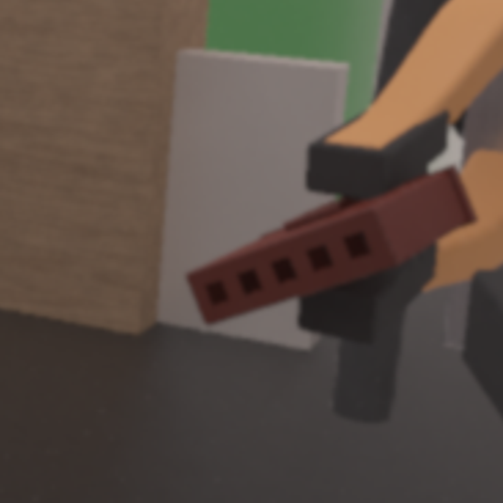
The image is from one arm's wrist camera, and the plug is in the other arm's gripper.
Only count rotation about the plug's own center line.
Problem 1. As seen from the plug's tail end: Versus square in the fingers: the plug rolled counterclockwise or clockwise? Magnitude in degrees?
29° clockwise
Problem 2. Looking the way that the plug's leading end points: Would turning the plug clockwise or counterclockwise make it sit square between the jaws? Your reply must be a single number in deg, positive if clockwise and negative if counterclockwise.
-29
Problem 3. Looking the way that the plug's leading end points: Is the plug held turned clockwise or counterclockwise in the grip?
Clockwise
